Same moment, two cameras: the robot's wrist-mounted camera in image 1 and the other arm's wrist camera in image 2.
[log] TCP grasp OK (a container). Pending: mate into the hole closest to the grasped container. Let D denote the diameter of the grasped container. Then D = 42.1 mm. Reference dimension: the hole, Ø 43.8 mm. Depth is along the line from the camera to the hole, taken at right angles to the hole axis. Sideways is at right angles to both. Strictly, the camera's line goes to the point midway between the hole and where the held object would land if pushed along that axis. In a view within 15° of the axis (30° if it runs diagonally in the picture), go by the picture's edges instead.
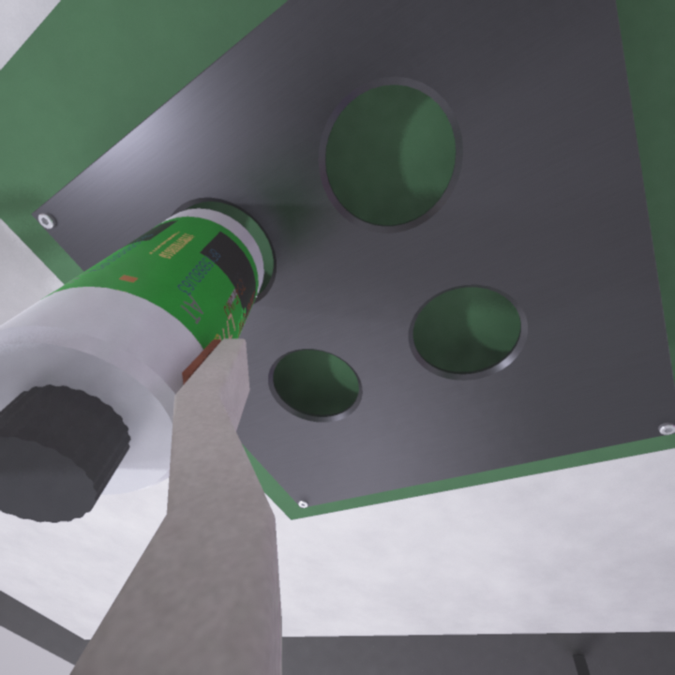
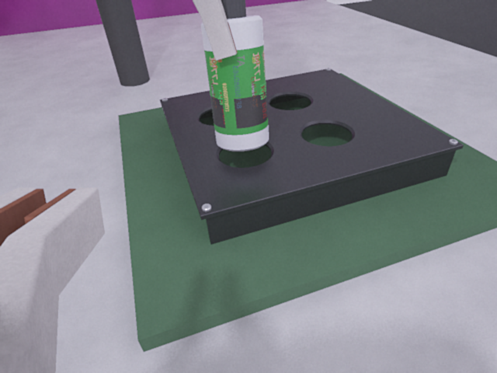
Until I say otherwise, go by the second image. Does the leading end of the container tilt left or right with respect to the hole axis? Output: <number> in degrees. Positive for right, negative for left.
1

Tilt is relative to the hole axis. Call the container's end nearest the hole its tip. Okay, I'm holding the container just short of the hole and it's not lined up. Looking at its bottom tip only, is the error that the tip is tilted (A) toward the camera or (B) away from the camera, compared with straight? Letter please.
A

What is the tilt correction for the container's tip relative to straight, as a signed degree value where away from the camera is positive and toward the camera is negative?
+9°

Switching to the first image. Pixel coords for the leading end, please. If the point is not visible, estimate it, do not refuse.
x=210, y=263

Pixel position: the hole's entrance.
x=220, y=257

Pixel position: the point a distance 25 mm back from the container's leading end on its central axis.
x=188, y=289

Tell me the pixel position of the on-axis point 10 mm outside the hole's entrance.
x=209, y=267

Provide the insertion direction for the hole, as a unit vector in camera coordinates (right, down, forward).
[0.15, -0.55, 0.82]

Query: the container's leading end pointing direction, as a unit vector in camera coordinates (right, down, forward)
[0.00, -0.51, 0.86]

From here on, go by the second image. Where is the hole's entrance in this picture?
x=245, y=151

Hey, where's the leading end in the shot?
x=242, y=141

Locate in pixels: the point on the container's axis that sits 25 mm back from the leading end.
x=240, y=111

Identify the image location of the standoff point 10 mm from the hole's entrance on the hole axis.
x=244, y=140

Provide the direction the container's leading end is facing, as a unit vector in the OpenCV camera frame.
[0.08, 0.87, 0.48]

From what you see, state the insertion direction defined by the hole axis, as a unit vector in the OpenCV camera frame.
[0.06, 0.79, 0.61]

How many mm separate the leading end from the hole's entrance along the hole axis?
8.8 mm

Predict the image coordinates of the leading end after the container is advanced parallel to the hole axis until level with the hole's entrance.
x=243, y=151

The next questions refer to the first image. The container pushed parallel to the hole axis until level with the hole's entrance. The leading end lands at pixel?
x=219, y=254
